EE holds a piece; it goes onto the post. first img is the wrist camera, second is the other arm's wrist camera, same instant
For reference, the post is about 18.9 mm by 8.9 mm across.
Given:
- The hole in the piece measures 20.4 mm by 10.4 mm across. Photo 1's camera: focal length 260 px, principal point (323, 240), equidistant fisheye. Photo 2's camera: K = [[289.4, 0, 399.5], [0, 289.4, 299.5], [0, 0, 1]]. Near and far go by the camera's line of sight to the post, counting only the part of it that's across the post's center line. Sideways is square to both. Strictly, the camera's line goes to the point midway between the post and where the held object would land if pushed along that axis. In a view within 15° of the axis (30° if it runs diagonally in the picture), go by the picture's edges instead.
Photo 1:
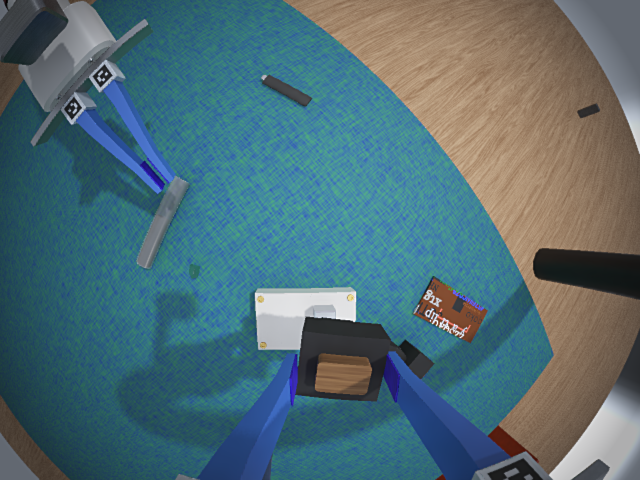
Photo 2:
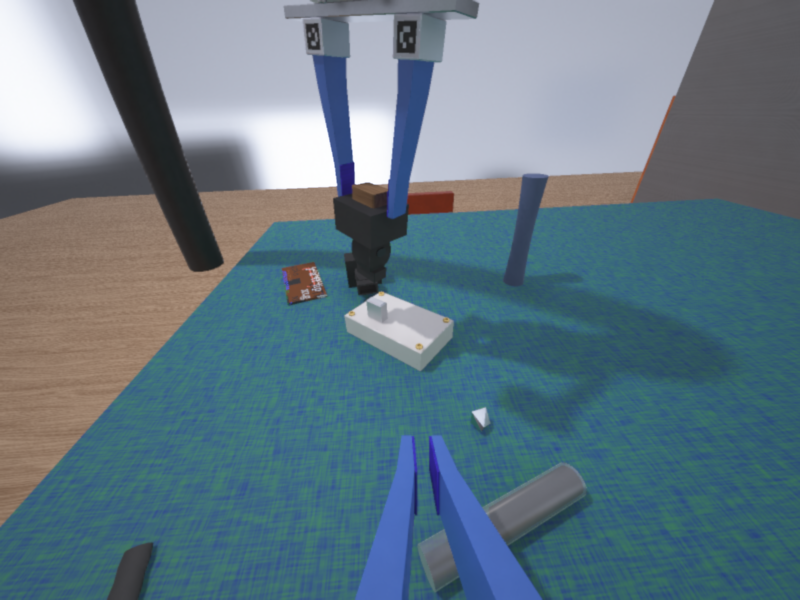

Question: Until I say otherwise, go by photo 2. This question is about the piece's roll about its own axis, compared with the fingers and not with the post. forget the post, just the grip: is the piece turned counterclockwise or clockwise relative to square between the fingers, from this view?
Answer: clockwise
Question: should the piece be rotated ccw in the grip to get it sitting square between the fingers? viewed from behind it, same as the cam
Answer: yes
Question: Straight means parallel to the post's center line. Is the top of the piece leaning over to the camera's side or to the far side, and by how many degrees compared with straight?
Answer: To the camera's side, 6 degrees.
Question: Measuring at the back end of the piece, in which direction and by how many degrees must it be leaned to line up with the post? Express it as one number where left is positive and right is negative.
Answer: +4°
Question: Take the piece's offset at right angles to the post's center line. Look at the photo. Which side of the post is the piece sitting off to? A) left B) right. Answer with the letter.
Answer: A
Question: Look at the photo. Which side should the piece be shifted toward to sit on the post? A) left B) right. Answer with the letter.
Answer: B
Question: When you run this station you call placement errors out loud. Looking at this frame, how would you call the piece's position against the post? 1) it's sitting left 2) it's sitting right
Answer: 1
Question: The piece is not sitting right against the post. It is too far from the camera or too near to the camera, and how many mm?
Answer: Too far from the camera, by 4 mm.
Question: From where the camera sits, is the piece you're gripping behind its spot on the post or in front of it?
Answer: Behind
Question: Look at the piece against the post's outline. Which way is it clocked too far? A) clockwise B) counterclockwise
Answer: A
